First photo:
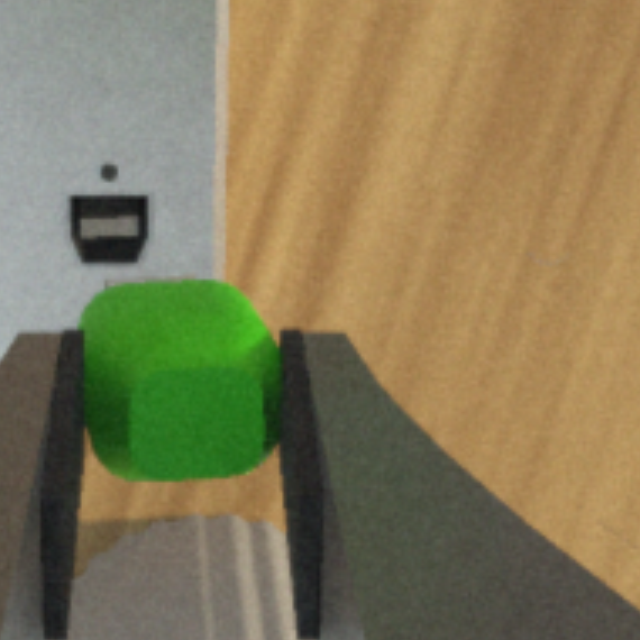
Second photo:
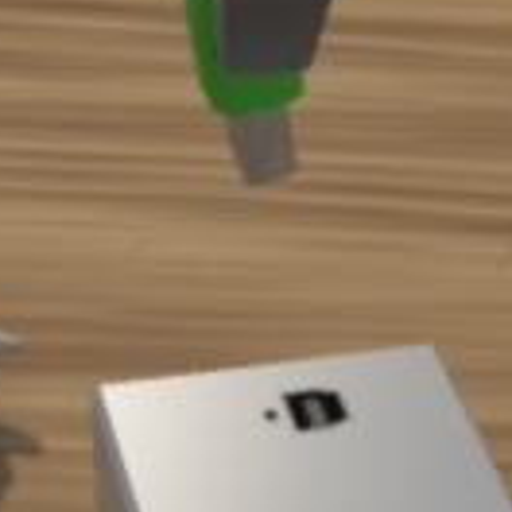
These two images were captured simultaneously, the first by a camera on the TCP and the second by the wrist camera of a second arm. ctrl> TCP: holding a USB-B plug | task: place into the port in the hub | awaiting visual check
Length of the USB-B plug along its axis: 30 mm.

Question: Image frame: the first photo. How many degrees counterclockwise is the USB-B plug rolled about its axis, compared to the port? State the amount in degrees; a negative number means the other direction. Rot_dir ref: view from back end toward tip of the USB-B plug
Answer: +1

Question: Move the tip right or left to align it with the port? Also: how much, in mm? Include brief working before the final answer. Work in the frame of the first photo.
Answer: Tip at [150, 316], port at [109, 229]
Gap along the axis ≈ 39.3 mm
Pushed straight in, it lands at [144, 169]
Its miss has a component of 36.0 px right
Scale that way ≈ 9.04 px/mm
Offset = 36.0 / 9.04 = 4.0 mm
Answer: left, 4.0 mm

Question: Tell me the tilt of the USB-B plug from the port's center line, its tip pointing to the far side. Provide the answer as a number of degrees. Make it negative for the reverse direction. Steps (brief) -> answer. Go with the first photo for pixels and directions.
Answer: If it were straight, the USB-B plug would be seen about 24° from end-on
It's seen about 16° from end-on
Its back end leans 24 - 16 = 8° to the near side, so its tip points to the far side
Answer: +8

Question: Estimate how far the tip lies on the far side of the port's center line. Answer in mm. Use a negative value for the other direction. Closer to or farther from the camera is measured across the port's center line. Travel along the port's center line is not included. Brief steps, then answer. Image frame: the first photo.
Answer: The first photo: tip at [150, 316], port at [109, 229]
The second photo: tip at [266, 169], port at [316, 409]
Let g be the gap along the axis, d the offset away from the first photo's camera, and s the offset to the right in the first photo
s ≈ 4.0 mm
In the first photo it looks 7.6 mm out along the axis: 0.36 g + 0.93 d - 0.03 s = 7.6
In the second photo it looks 31.7 mm out along the axis: 0.78 g + 0.18 d + 0.6 s = 31.7
Solving: g = 39.1 mm, d = -6.9 mm
Answer: -6.9
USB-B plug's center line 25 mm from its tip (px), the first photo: [188, 403]
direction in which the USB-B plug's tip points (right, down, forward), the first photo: [-0.13, -0.08, 0.99]
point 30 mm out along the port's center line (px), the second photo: [323, 237]
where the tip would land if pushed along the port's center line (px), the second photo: [262, 399]
